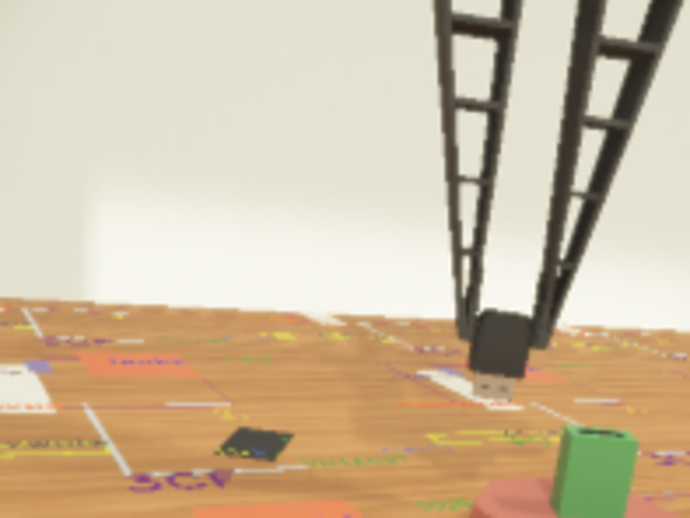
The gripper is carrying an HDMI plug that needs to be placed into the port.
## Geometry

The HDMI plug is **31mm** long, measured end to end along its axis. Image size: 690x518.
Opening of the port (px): [600, 432]
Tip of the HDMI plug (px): [490, 398]
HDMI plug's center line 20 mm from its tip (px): [500, 342]
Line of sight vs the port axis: 77°
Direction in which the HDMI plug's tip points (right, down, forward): [-0.16, 0.95, 0.27]
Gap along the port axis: 1.5 mm
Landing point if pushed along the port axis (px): [490, 402]
